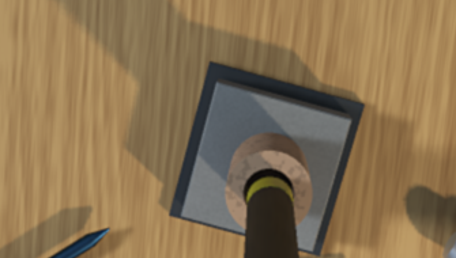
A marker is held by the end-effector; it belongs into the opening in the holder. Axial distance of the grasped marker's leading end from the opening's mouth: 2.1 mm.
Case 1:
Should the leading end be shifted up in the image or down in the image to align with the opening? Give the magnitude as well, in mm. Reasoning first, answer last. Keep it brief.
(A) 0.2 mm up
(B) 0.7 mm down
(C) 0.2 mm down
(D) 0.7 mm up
Leading end at (270, 198), opening at (268, 193)
Gap along the axis ≈ 2.1 mm
Pushed straight in, it lands at (270, 196)
Its miss has a component of 2.9 px down in the image
Scale that way ≈ 3.94 px/mm
Offset = 2.9 / 3.94 = 0.7 mm
Final answer: D
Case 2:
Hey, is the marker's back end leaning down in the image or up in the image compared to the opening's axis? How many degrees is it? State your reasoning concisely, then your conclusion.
Leading end at (270, 198)
30 mm back along its center line: (270, 234)
If it were straight, that would be at (269, 225)
The difference has a component of 8.6 px down in the image
At about 4.46 px/mm, that's 8.6 / 4.46 = 1.9 mm
Its back end leans asin(1.9 / 30) = 4° that way, so its leading end points up in the image
Final answer: 4° down
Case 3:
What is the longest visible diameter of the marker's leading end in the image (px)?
37
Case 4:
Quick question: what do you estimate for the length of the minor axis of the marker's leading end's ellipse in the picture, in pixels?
36
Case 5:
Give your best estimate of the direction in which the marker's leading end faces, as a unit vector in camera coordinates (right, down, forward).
[0.00, -0.26, 0.97]
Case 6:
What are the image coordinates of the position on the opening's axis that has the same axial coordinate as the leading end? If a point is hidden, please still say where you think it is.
(268, 195)
